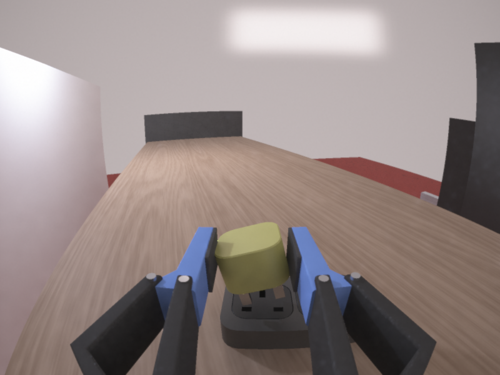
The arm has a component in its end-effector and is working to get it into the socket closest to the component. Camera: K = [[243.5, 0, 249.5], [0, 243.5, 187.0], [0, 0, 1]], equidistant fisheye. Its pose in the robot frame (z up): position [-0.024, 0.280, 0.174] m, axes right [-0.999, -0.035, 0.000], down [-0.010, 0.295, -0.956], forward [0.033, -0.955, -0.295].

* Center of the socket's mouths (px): (262, 300)
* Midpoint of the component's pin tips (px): (263, 291)
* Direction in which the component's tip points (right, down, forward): [0.25, 0.94, 0.21]
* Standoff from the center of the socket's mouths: 11 mm
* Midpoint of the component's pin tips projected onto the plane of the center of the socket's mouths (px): (262, 303)

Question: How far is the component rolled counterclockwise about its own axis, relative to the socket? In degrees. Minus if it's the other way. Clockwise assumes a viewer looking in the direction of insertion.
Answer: 2.0

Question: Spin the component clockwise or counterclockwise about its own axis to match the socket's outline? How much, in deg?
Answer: Clockwise, 2.0°

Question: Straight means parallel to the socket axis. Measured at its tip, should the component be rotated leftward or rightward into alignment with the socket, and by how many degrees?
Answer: Leftward, 15.0°

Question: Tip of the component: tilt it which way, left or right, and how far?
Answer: 15.0° to the left

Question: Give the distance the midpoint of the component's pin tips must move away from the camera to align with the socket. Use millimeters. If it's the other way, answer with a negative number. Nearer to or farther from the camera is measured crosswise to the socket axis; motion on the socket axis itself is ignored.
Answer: 3

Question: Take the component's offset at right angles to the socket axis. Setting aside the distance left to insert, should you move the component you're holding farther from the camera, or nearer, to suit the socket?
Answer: Farther

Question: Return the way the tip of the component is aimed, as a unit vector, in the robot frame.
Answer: [-0.26, 0.06, -0.96]

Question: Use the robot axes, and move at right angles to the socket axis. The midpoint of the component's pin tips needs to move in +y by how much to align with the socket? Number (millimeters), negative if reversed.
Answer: -3

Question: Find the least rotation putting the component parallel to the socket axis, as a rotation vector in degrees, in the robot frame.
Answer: [-4, -15, 0]
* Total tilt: 15.3°
